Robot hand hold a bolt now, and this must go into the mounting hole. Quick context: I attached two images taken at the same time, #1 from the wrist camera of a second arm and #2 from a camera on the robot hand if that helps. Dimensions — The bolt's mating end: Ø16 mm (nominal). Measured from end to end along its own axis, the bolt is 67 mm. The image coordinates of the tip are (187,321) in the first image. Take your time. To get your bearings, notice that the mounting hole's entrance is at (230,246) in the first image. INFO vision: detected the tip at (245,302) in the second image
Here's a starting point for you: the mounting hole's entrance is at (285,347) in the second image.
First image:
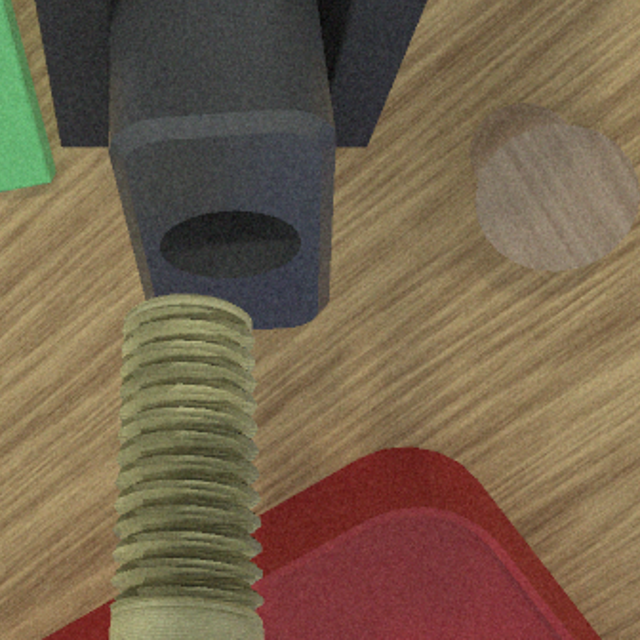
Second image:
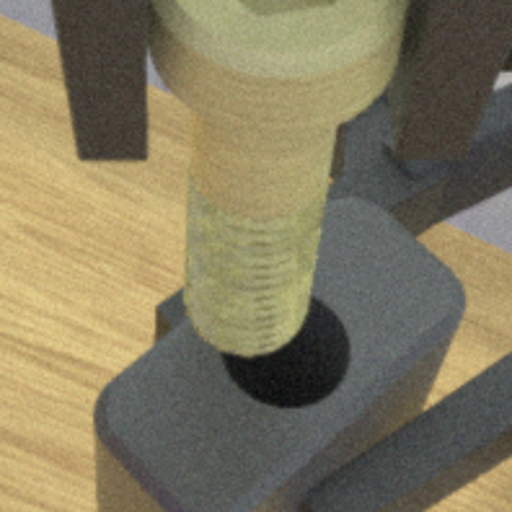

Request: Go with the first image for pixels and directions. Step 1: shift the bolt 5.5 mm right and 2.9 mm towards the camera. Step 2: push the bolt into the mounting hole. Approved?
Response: Not yet. Tilt the bolt's back end 2 degrees right, pivoting on its tip. Then make that move, and slide it straight in.
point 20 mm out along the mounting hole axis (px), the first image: (240,406)
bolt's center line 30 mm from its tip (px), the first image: (186,590)
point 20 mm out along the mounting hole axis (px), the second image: (300,278)
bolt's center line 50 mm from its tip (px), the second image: (268,68)
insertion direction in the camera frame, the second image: [0.02, 0.56, 0.83]
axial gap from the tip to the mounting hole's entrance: 8.3 mm
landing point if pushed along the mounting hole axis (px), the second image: (241,329)
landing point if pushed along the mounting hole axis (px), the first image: (185,258)
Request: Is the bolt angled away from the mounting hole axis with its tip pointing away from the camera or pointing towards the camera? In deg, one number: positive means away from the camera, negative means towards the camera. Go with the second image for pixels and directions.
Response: -2
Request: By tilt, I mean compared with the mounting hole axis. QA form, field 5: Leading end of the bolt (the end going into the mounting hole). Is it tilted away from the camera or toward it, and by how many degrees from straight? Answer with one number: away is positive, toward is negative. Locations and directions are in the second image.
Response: -2°
